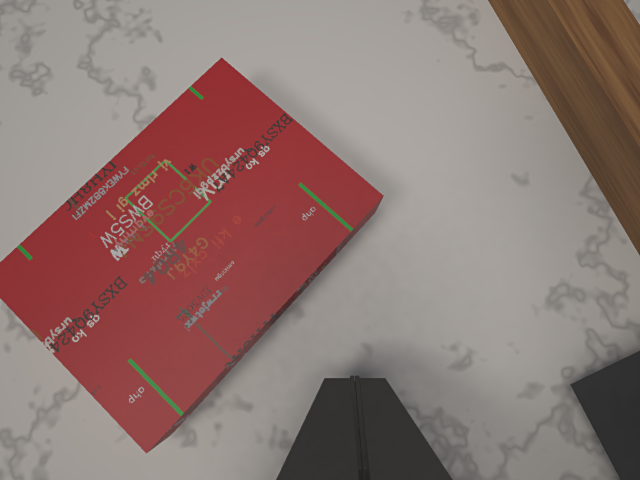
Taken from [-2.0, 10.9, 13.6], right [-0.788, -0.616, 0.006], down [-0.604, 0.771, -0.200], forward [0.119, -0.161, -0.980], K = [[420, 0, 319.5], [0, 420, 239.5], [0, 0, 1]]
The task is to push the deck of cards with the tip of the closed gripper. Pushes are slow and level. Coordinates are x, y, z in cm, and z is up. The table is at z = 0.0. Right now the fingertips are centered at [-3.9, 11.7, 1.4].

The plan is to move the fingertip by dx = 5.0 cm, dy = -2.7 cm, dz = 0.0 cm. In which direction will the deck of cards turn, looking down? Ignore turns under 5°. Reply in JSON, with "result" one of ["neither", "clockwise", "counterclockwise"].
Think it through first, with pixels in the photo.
The push goes from [353, 391] to [275, 209].
In the photo, it goes mostly up.
The center of mass is at [196, 242]. Projected to the push's height, it's at [192, 239].
The push's line passes right of the center of mass.
Pushing up, right of the center of mass, turns it counterclockwise.
Answer: {"result": "counterclockwise"}

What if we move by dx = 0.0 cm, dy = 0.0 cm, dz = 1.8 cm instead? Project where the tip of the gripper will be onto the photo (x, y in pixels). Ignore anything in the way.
[359, 402]
